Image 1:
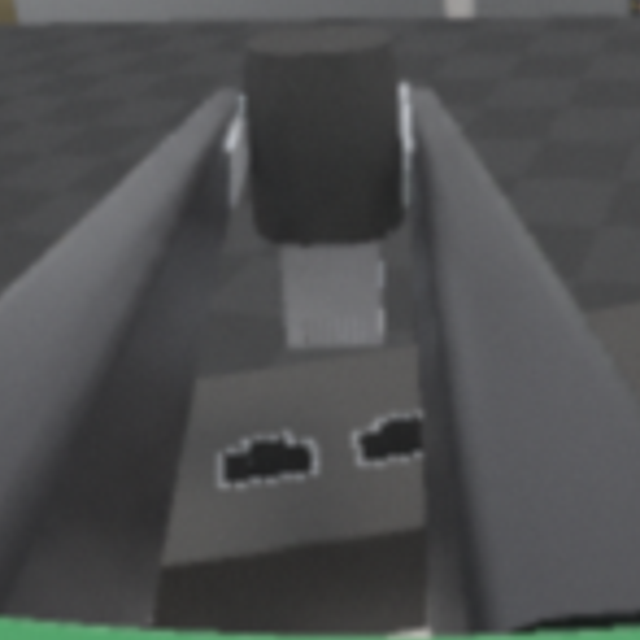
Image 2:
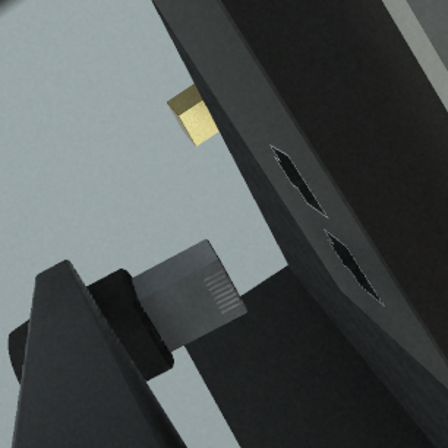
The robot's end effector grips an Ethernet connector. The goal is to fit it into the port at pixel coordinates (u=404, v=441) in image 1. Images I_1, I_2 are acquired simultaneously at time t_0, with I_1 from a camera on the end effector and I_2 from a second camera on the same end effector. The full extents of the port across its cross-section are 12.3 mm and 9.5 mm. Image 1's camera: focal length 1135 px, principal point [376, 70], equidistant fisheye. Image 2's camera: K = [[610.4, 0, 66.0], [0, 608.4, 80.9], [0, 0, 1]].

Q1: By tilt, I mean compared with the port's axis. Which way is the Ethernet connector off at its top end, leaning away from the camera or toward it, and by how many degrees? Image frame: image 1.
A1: Away from the camera, 2.6°
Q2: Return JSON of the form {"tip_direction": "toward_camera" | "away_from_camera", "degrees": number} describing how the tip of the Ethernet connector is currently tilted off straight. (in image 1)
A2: {"tip_direction": "toward_camera", "degrees": 2.6}
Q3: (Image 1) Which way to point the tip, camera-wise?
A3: Away from the camera.
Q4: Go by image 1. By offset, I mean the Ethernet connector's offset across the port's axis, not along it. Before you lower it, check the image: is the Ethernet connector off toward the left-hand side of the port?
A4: Yes
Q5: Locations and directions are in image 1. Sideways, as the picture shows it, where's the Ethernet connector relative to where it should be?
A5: Too far left
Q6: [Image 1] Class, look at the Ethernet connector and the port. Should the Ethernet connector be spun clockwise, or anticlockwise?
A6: anticlockwise
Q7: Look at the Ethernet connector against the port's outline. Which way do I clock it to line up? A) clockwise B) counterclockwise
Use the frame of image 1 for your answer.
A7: B
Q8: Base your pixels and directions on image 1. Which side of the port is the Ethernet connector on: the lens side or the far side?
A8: the lens side
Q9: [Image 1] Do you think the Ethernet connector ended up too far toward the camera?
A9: Yes
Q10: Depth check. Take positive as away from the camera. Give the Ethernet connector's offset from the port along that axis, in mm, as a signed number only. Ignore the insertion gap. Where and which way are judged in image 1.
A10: -0.9
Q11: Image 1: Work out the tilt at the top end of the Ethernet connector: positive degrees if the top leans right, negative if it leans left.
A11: +4.5°
